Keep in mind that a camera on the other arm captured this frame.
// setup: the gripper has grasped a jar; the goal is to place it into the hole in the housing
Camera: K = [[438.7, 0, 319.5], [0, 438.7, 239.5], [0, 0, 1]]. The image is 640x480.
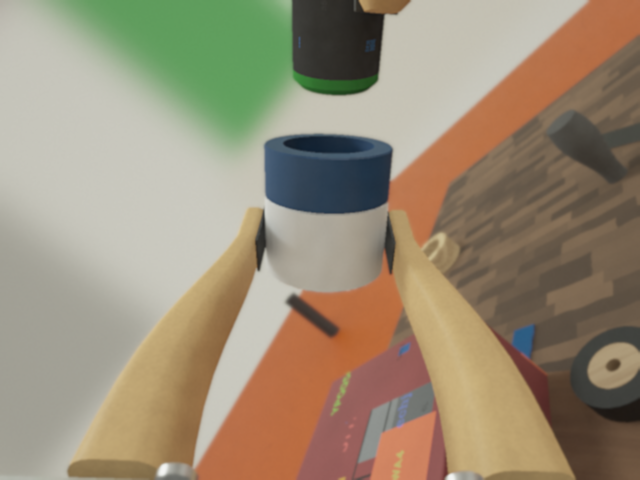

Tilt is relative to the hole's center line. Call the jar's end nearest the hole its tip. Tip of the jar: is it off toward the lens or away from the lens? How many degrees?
Away from the lens, 13°

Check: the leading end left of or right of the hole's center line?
Right

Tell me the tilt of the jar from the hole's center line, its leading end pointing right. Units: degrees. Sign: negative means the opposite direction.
0

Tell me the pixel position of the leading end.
[335, 84]

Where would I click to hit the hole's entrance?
[328, 143]

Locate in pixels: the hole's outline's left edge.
[283, 142]

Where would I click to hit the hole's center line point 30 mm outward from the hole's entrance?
[332, 29]

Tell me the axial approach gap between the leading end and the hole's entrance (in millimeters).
16.4 mm

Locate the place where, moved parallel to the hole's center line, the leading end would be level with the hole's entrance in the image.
[333, 144]

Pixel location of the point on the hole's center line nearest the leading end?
[330, 84]

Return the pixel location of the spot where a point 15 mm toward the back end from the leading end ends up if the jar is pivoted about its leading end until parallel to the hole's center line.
[337, 23]

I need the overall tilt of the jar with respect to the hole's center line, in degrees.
13°

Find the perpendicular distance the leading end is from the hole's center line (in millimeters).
1.4 mm
